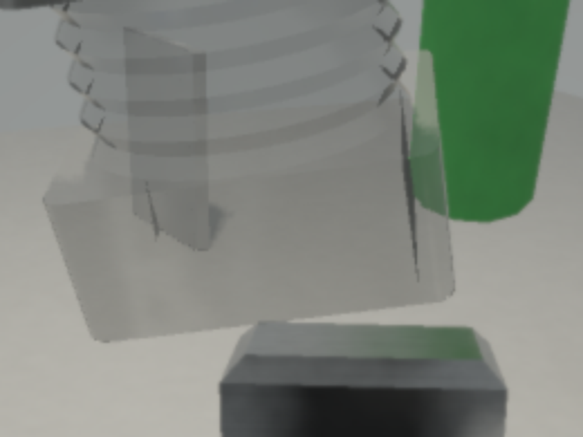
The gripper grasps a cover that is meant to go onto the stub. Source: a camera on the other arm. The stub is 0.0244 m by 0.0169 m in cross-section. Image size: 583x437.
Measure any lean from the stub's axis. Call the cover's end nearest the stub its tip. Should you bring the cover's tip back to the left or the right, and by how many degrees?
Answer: The left, 10°
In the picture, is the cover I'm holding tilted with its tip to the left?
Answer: No
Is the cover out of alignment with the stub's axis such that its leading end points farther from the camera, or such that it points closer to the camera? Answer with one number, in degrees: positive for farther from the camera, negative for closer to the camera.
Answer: 18
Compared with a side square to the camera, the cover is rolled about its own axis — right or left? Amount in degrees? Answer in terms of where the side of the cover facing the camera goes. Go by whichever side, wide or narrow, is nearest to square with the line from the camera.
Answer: left, 10 deg
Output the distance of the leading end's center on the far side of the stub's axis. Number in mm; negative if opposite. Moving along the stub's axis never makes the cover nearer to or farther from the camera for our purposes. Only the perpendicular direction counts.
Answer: 4.2
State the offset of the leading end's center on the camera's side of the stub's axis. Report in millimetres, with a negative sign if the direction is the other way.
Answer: -4.2
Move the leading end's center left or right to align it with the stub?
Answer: right
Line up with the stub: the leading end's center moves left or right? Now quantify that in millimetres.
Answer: right, 7.8 mm
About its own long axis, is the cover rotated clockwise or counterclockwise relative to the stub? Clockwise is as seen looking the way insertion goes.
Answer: clockwise
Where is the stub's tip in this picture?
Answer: (364,339)
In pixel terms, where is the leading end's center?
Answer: (279,257)
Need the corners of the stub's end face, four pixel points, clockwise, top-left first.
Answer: (258,321), (471,326), (483,360), (244,354)
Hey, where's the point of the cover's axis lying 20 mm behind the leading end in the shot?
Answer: (230,30)
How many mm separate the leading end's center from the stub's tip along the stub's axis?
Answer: 6.5 mm
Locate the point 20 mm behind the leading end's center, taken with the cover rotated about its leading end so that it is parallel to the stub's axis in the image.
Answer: (277,16)
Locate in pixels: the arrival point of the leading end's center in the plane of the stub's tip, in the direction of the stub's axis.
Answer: (280,327)
